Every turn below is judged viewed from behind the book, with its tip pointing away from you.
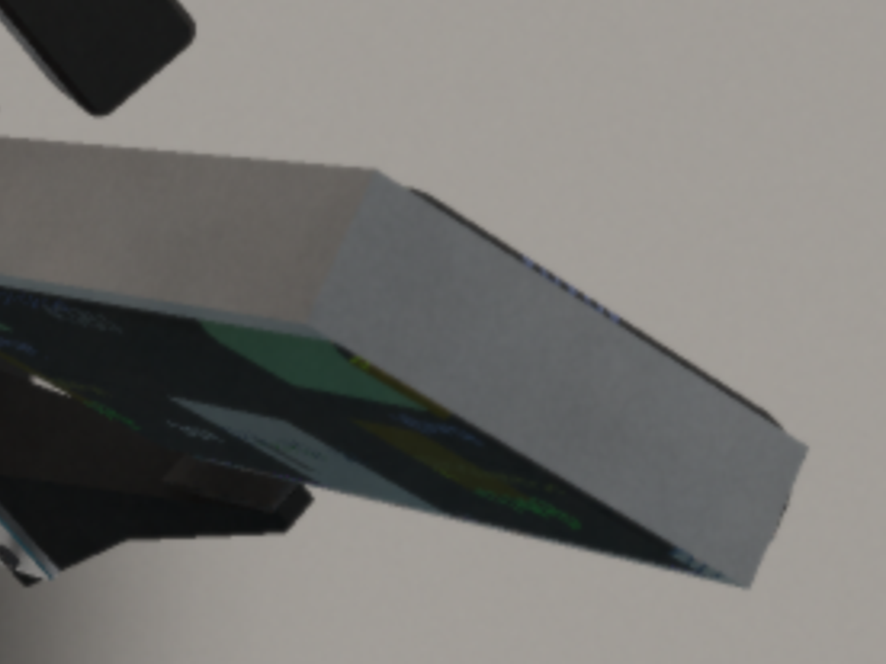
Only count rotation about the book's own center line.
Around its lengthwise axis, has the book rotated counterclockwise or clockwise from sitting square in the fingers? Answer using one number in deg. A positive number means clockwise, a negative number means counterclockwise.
19
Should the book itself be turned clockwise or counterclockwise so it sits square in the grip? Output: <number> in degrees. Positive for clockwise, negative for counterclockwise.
-19
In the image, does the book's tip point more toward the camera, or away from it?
Toward
